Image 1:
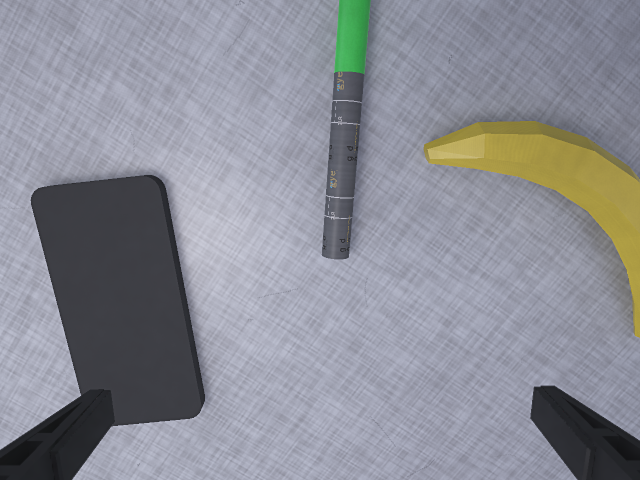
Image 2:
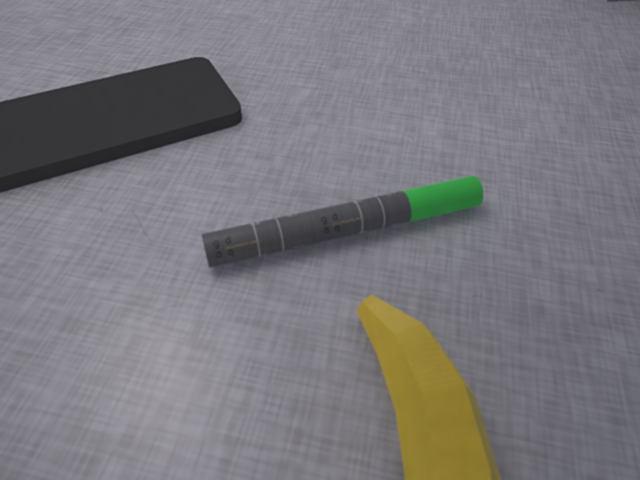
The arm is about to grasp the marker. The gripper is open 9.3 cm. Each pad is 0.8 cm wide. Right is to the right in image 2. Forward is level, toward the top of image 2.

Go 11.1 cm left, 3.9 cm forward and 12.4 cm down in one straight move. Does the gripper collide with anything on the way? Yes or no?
No
